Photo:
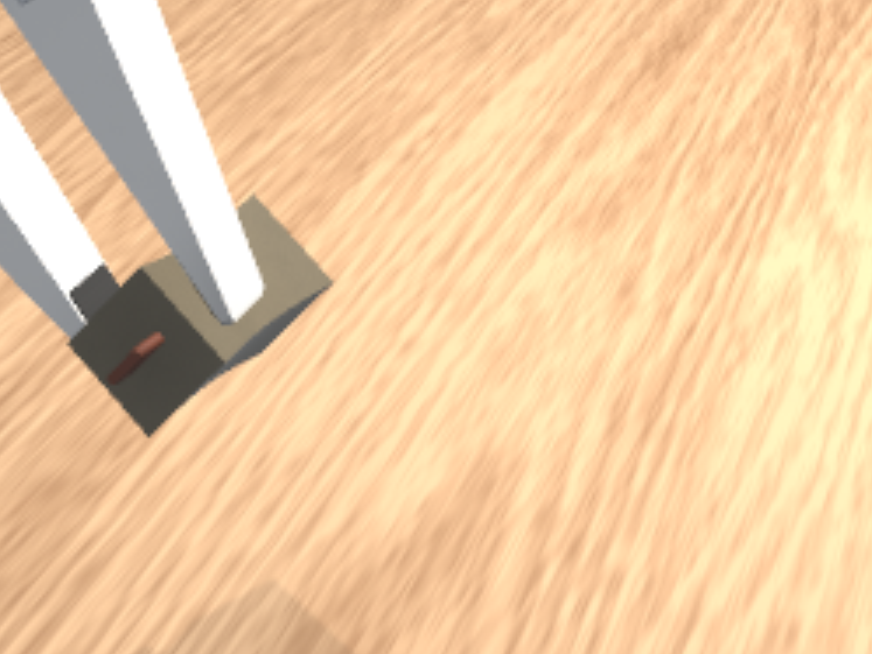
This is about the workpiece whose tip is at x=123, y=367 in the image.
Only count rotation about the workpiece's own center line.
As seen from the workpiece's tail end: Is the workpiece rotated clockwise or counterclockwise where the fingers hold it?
Clockwise
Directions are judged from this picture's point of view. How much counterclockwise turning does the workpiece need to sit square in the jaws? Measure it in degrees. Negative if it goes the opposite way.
-15
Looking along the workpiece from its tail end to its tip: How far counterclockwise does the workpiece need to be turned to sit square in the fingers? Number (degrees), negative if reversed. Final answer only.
15
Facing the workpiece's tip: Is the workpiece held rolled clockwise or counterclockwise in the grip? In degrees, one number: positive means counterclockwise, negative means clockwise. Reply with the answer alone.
15
